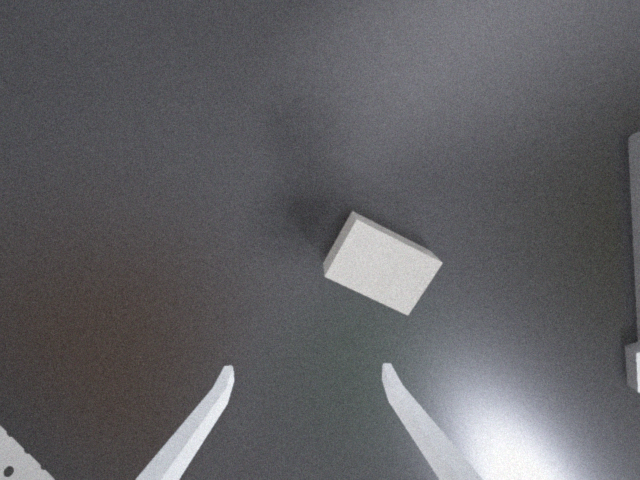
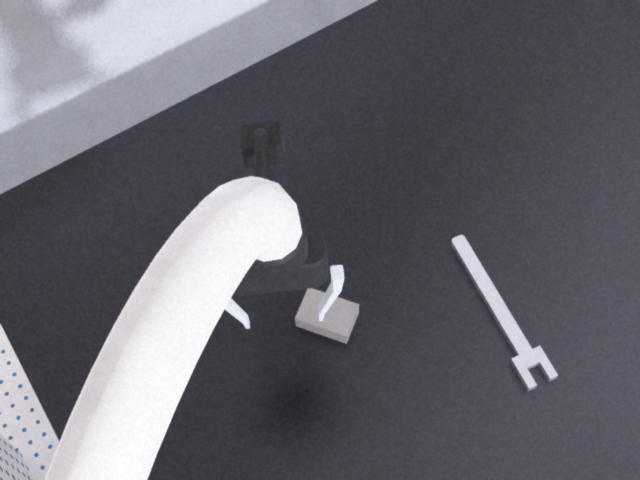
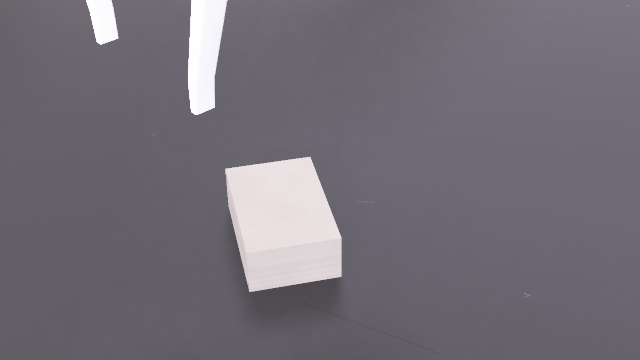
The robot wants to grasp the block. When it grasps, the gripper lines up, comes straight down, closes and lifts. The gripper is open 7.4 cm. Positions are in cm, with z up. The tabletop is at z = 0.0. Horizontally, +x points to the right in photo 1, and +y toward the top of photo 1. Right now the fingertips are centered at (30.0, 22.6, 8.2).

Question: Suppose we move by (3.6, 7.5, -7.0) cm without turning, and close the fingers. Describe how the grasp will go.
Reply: The fingers miss it, and close on air.

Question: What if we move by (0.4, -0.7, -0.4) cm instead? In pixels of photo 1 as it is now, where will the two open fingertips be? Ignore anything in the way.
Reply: (243, 379) and (387, 377)

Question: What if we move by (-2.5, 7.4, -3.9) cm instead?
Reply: (189, 210) and (328, 210)
